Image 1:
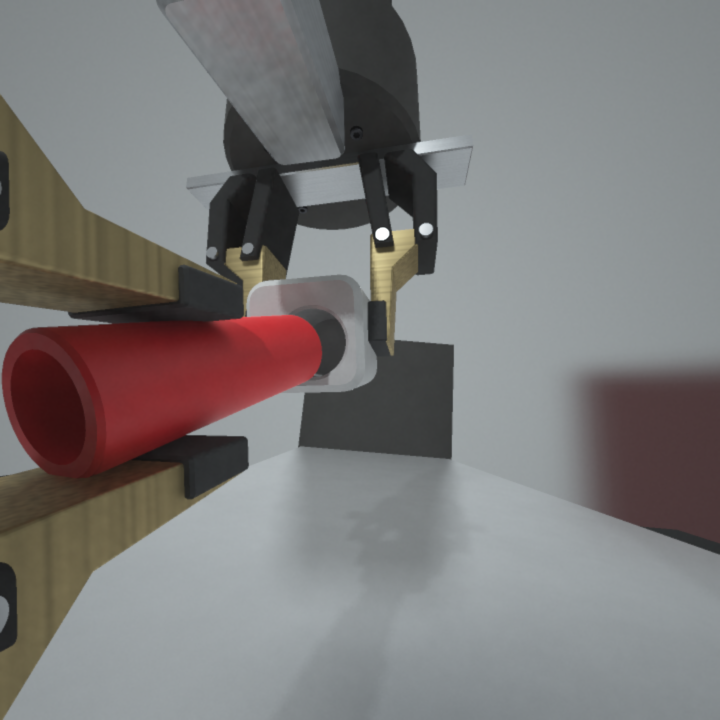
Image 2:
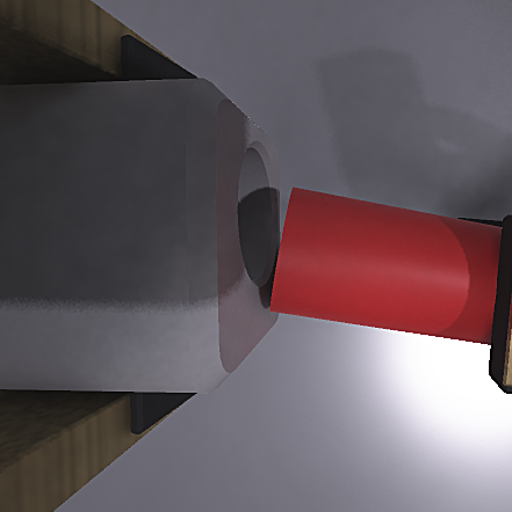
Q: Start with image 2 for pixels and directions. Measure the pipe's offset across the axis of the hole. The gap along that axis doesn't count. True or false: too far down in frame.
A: True
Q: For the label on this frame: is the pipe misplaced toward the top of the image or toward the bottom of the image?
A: Bottom
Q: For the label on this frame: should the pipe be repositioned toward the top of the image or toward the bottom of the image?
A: Top
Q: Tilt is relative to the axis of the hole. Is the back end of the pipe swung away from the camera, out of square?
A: Yes
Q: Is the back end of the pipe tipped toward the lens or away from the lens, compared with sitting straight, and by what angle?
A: Away from the lens, 10°
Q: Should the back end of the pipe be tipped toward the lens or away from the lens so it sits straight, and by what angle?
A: Toward the lens, 10°
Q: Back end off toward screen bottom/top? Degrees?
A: Toward screen bottom, 11°
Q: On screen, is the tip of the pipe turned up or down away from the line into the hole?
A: up
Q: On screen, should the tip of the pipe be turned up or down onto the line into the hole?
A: down
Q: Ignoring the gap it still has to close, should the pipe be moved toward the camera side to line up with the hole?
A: Yes
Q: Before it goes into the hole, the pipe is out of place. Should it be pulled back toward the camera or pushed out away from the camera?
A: Pulled back
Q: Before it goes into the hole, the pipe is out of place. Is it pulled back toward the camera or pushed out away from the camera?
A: Pushed out
